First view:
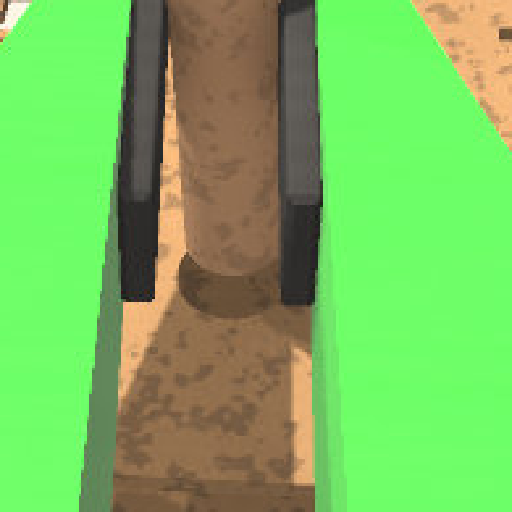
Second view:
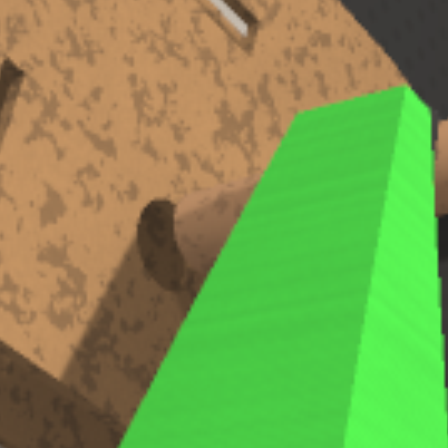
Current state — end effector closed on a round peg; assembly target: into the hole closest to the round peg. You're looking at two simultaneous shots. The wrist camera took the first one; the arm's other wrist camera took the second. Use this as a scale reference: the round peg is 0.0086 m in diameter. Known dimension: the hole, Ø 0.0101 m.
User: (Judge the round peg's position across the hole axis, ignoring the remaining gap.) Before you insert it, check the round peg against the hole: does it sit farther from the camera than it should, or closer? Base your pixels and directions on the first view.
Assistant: Farther

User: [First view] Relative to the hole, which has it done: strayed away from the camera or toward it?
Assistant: away
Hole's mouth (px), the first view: (232, 274)
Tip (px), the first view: (233, 238)
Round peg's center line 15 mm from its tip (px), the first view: (228, 117)
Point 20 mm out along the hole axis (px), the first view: (224, 115)
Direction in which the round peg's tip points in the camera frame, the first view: [0.04, 0.73, 0.68]
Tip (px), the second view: (200, 232)
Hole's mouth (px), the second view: (168, 245)
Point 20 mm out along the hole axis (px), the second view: (319, 205)
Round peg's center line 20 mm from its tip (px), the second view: (356, 191)
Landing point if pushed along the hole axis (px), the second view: (170, 240)
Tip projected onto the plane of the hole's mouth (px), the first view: (235, 269)

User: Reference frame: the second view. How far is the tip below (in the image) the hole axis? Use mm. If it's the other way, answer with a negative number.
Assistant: -0.4
